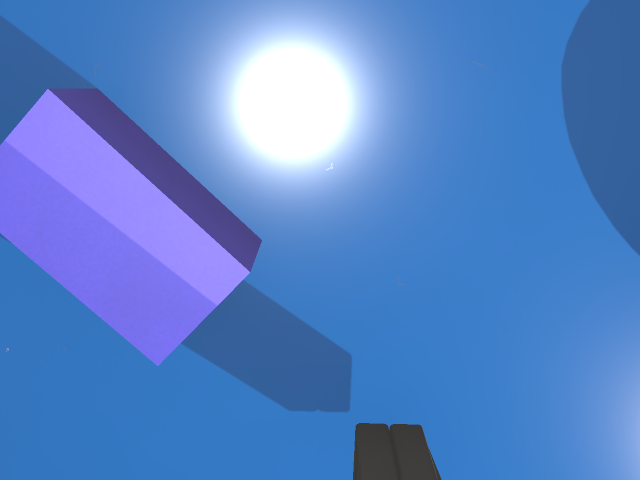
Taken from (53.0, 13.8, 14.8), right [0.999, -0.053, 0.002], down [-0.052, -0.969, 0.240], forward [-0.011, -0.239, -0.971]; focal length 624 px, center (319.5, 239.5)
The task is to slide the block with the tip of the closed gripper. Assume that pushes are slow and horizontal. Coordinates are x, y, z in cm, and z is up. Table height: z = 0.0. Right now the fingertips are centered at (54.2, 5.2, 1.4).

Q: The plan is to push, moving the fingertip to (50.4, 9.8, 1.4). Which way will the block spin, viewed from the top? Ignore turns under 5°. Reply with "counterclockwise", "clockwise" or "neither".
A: neither

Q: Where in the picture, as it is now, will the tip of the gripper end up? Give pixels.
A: (211, 279)
